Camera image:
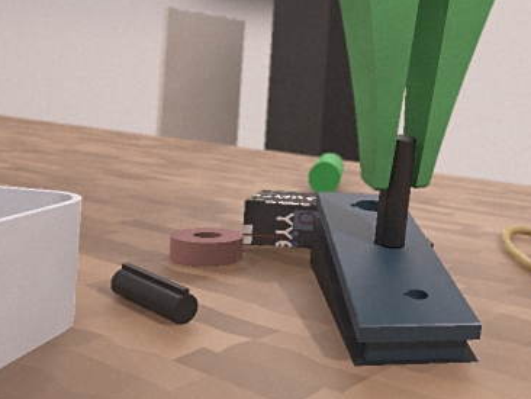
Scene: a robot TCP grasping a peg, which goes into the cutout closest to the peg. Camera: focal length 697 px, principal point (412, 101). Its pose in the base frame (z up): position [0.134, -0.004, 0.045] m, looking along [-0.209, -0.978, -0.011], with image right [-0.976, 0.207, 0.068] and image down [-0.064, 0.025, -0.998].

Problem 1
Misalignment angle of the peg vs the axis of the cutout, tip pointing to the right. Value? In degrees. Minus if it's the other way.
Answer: 0

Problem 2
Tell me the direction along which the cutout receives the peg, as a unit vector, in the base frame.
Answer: [0.01, -0.18, -0.98]

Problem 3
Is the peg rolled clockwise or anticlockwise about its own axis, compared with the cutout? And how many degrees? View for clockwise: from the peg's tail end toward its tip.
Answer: 14° anticlockwise

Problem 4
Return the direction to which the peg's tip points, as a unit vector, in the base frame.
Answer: [0.00, -0.18, -0.98]

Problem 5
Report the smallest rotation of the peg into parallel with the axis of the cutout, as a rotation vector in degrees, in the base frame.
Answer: [0, 0, 0]
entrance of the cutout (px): (391, 243)
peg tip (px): (391, 243)
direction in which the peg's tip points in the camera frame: [-0.11, 0.98, 0.19]
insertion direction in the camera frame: [-0.11, 0.98, 0.19]
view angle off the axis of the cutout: 68°
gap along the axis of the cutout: 0.2 mm
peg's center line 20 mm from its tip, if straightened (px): (397, 194)
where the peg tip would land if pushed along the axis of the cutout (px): (391, 243)
